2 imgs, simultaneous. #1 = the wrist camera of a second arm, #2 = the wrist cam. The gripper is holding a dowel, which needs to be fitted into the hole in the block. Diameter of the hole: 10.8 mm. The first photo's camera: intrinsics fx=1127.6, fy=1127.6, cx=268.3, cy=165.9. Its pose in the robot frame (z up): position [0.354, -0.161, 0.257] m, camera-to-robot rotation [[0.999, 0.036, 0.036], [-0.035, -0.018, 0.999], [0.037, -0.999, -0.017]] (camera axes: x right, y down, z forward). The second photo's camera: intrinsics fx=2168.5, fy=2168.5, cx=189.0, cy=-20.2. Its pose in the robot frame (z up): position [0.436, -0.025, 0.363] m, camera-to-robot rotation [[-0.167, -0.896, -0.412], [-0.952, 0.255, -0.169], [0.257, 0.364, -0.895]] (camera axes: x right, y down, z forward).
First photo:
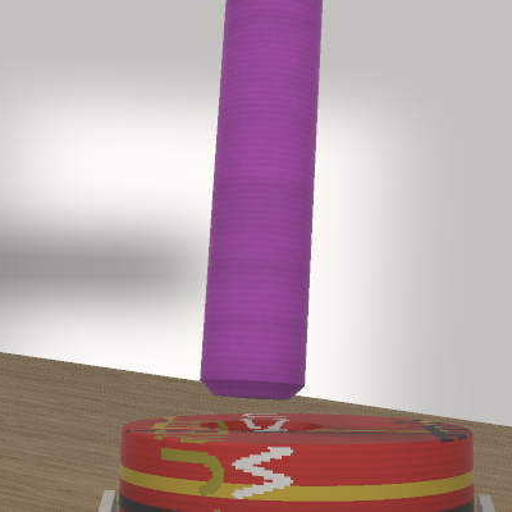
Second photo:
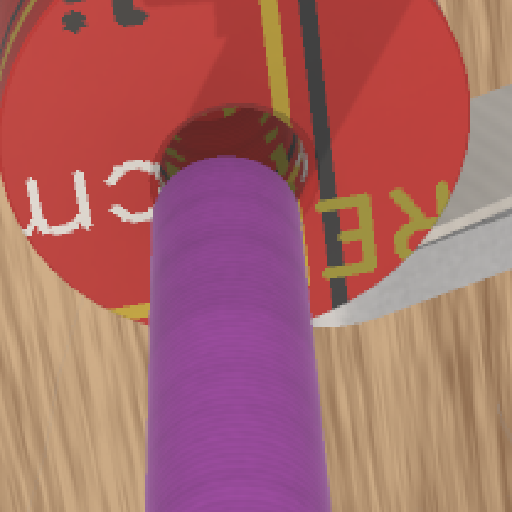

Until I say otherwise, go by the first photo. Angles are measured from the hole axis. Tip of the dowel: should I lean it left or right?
Right.
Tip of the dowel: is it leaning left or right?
Left.
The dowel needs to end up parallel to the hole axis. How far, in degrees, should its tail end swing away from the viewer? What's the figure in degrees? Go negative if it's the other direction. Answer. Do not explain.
-6
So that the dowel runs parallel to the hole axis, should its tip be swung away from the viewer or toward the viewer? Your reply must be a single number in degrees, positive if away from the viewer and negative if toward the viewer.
6
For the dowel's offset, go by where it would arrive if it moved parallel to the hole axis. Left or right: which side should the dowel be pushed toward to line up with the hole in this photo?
right
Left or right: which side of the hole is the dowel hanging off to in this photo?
left
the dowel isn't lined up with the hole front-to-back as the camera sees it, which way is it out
back, away from the camera
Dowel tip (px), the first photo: [251, 397]
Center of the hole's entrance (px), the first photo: [261, 425]
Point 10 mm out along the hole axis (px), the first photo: [262, 322]
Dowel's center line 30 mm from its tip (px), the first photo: [268, 108]
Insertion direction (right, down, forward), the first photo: [-0.01, 0.99, -0.14]
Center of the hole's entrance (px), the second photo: [234, 178]
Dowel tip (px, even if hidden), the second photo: [225, 212]
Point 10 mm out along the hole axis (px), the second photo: [253, 252]
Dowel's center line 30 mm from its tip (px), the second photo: [236, 465]
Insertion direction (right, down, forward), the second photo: [-0.11, -0.42, 0.90]
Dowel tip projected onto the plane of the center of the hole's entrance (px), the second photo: [221, 193]
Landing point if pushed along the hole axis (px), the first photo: [251, 424]
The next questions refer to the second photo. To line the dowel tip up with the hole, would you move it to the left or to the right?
Right
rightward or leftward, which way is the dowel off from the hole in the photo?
leftward
